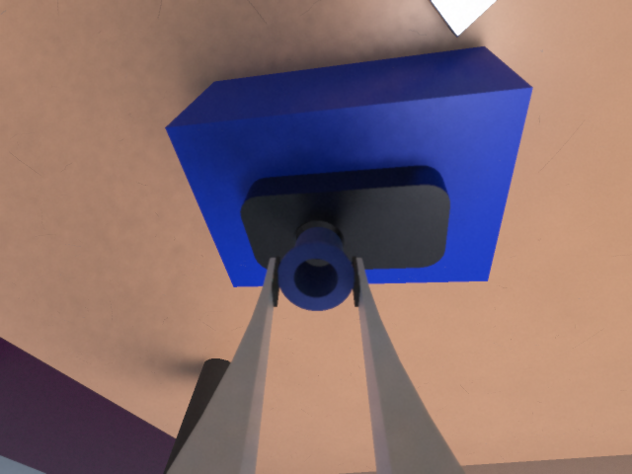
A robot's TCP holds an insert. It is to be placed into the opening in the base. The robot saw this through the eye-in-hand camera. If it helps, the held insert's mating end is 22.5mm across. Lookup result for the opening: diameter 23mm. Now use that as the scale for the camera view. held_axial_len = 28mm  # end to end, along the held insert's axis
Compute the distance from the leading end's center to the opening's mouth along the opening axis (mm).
10.5 mm
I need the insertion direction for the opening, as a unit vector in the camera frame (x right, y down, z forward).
[0.10, -0.64, 0.76]
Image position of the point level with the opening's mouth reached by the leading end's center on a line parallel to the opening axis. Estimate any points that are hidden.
(320,235)
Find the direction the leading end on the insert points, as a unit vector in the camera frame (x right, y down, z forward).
[0.05, -0.37, 0.93]
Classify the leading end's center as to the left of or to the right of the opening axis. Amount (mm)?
right, 0.7 mm
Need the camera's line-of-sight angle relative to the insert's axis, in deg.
24 deg
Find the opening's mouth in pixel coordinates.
(318,241)
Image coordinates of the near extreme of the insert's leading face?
(322,227)
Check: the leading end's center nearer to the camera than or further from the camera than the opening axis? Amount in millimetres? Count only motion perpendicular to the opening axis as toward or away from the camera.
nearer, 4.0 mm
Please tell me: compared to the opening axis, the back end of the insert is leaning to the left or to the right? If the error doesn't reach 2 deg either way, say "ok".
ok
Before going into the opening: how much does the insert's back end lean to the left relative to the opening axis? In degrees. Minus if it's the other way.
-1
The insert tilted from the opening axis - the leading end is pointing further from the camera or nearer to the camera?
further
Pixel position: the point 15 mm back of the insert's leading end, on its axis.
(317,263)
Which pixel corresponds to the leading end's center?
(318,249)
